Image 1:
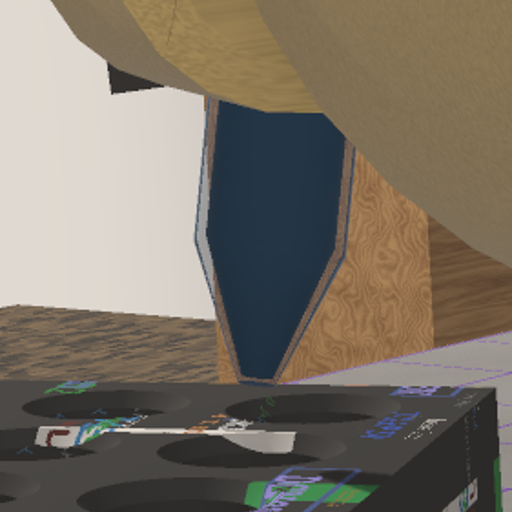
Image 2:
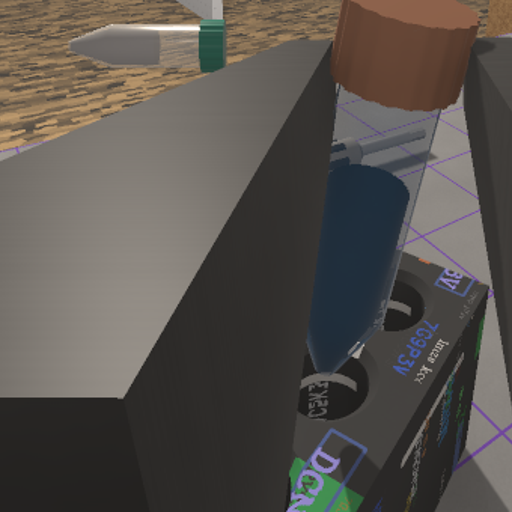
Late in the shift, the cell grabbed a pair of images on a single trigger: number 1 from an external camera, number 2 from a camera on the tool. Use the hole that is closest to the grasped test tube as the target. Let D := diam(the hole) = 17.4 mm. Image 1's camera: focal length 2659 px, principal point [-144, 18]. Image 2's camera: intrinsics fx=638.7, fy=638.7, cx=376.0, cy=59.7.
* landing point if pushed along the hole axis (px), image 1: [260, 458]
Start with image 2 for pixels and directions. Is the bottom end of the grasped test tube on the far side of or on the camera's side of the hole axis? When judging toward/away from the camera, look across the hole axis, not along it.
camera's side
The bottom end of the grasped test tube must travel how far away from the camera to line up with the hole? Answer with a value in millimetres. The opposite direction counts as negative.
5
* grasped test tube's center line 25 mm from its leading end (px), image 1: [278, 160]
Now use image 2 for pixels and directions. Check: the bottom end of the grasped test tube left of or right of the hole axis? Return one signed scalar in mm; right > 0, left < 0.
0
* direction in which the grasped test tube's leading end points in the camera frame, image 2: [-0.21, 0.91, 0.36]
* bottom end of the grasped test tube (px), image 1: [256, 383]
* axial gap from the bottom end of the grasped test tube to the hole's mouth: 8 mm
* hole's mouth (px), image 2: [327, 375]
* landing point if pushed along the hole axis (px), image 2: [324, 398]
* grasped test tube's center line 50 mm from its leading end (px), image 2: [379, 140]
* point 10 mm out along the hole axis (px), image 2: [328, 337]
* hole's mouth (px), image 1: [251, 449]
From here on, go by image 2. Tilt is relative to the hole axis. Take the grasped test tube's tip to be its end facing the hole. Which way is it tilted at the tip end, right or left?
left
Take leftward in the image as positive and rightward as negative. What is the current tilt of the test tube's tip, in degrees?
9°
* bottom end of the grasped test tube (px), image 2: [325, 366]
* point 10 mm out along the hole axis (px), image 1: [246, 361]
